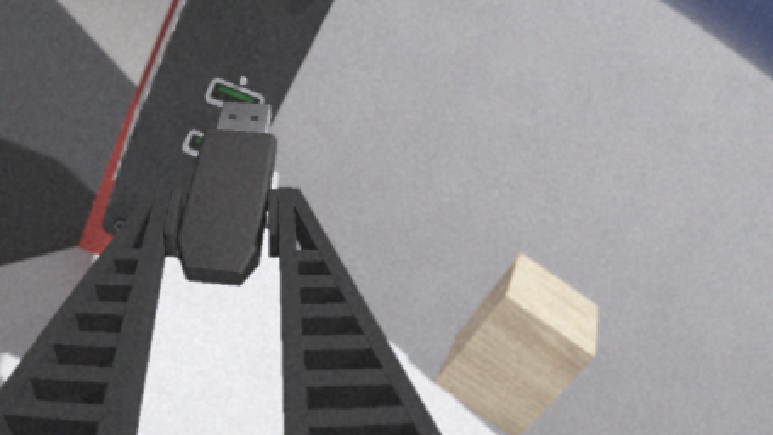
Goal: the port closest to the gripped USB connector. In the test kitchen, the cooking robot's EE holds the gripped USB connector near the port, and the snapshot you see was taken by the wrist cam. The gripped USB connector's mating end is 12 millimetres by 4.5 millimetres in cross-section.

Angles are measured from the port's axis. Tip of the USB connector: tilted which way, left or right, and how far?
7° to the right
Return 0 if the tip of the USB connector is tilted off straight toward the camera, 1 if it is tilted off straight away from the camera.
0
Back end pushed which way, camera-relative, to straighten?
Toward the camera.
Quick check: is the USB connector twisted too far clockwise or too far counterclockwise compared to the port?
counterclockwise
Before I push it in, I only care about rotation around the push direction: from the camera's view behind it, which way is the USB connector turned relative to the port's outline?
Counterclockwise
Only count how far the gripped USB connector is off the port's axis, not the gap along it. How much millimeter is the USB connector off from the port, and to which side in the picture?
3.2 mm to the right
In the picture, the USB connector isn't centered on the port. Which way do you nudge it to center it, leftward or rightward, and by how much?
Leftward, 3.2 mm
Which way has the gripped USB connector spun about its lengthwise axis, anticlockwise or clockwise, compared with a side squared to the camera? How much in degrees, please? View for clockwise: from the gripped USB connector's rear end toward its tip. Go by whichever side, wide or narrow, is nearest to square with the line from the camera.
Anticlockwise, 11°
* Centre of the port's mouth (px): (234, 98)
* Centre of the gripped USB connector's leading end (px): (247, 109)
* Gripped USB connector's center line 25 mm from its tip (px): (232, 181)
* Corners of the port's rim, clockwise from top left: (216, 81), (261, 99), (253, 115), (208, 98)
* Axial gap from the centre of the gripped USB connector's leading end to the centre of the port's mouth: 0.0073 m
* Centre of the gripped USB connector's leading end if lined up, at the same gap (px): (234, 110)
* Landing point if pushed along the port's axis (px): (247, 97)
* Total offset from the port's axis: 0.0033 m
